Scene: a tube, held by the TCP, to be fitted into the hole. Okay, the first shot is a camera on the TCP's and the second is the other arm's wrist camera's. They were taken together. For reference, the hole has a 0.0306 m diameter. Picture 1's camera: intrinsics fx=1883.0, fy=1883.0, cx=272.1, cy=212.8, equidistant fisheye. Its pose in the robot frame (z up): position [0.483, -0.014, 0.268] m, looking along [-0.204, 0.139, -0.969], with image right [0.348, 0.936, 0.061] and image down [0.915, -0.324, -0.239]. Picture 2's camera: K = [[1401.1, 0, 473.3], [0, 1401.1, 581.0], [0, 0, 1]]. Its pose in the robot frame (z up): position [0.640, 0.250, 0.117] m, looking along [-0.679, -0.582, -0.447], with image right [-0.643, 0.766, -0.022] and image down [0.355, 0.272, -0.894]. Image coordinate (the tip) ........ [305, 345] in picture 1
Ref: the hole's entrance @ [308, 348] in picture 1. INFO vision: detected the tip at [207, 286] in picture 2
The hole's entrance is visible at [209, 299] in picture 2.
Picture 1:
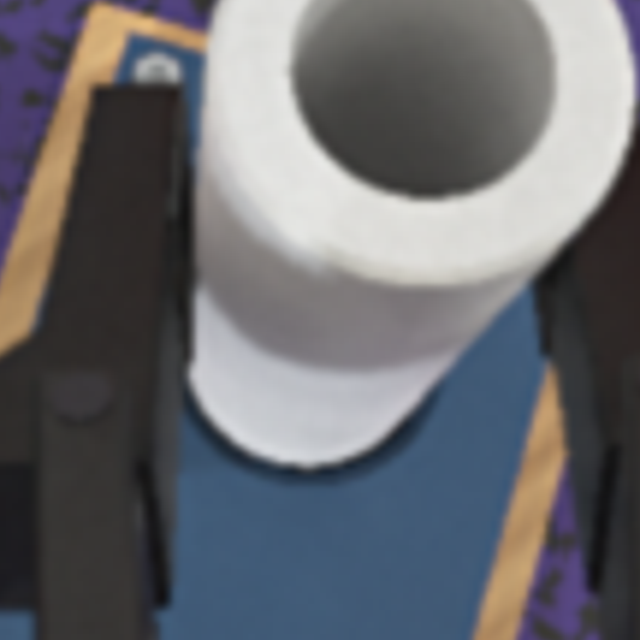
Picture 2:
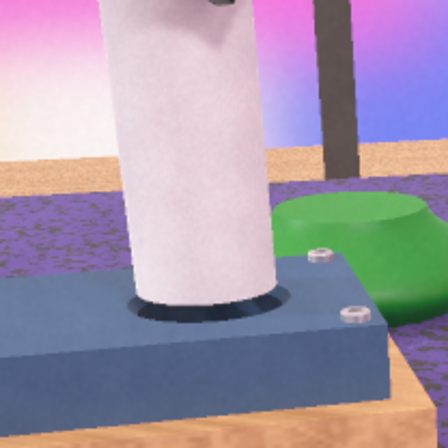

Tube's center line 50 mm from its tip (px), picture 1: [344, 255]
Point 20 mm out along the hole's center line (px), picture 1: [323, 318]
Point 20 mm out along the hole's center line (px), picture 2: [199, 204]
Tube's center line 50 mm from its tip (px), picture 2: [179, 34]
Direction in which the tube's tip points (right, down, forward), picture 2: [0.02, 0.90, 0.44]
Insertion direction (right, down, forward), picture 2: [0.02, 0.89, 0.45]
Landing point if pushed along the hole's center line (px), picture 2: [208, 299]
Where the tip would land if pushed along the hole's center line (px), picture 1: [303, 348]
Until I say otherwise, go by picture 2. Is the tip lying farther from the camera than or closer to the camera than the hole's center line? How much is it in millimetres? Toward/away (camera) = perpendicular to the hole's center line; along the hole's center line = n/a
Farther, 1 mm
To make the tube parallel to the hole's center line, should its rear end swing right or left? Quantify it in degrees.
0°
